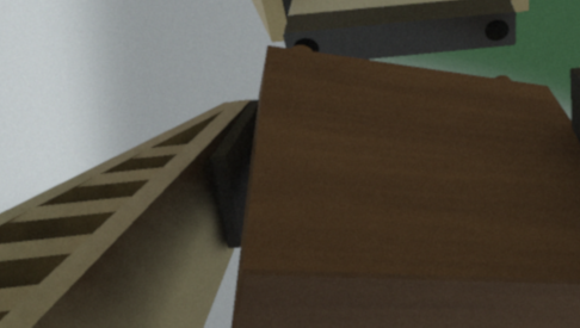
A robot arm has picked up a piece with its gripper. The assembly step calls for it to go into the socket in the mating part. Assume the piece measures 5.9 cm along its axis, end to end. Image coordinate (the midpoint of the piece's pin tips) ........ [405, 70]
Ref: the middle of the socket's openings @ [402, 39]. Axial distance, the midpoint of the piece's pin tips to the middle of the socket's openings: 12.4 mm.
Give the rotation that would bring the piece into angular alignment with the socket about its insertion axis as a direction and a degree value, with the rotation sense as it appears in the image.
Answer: anticlockwise 20 deg
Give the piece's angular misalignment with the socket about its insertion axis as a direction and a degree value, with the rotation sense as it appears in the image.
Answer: clockwise 20 deg
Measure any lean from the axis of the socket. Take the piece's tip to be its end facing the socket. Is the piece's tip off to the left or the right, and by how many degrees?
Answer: The left, 7°
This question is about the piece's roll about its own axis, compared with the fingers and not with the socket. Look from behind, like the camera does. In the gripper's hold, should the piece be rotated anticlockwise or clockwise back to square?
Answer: It should be rotated anticlockwise by 20 degrees.
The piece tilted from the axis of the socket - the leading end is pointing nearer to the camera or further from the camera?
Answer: further
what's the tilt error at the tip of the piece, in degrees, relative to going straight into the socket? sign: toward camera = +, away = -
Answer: -4°
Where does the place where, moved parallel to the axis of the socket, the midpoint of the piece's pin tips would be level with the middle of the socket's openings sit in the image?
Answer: [403, 39]
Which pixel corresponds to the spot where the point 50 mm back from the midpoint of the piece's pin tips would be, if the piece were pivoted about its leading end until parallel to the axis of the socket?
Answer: [419, 278]
